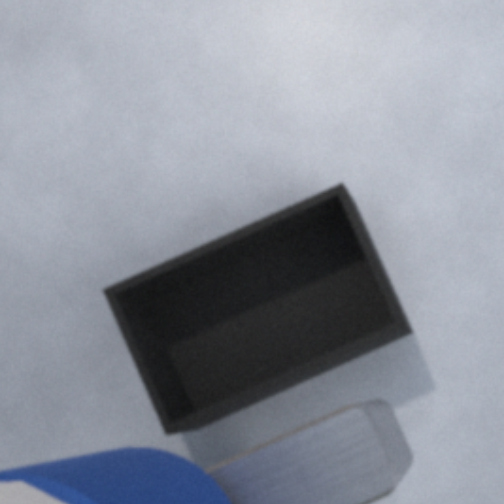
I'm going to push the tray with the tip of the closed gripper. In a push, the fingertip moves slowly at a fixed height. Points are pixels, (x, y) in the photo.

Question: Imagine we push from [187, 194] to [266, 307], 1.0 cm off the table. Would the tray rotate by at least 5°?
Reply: No
